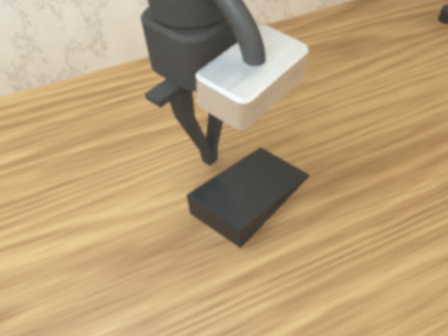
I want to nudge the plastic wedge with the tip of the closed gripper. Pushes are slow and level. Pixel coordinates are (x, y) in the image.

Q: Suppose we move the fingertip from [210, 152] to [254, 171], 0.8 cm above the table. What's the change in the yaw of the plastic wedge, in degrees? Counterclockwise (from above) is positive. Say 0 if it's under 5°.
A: -21
